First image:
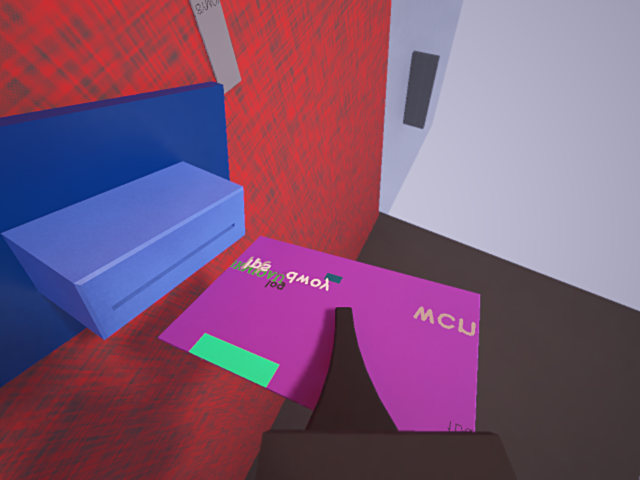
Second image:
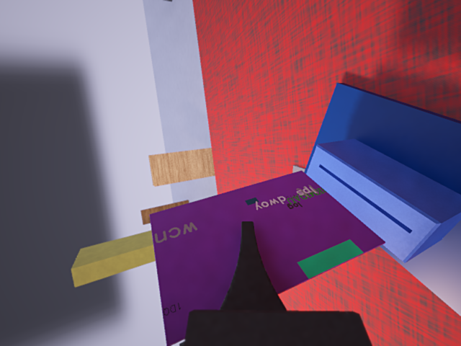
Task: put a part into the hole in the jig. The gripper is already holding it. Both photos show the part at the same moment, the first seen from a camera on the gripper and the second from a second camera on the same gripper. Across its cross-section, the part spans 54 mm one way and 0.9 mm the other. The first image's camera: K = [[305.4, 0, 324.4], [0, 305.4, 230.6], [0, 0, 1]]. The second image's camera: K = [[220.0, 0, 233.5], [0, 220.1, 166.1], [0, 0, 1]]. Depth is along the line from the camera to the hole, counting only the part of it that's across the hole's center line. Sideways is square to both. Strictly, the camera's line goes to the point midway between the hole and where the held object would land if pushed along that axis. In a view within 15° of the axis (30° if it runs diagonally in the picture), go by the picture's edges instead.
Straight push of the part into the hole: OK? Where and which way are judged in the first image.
No. Tilt the part's tail end 8° toward the bottom of the picture and 5° to the far side, pivoting on its tip. Roll it 2° clockwise, as seen from its tail end. Then slide it straight in.
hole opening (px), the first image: (184, 259)
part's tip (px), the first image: (218, 278)
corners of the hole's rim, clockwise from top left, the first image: (112, 306), (233, 223), (234, 227), (114, 310)
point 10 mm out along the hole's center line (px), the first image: (204, 270)
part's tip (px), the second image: (335, 199)
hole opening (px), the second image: (357, 193)
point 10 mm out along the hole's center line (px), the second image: (344, 197)
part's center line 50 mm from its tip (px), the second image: (243, 233)
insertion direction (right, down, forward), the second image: [0.88, -0.15, 0.44]
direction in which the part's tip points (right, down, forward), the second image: [0.92, -0.23, 0.31]
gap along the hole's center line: 16.7 mm
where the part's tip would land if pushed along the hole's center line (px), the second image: (357, 193)
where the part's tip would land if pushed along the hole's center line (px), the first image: (184, 259)
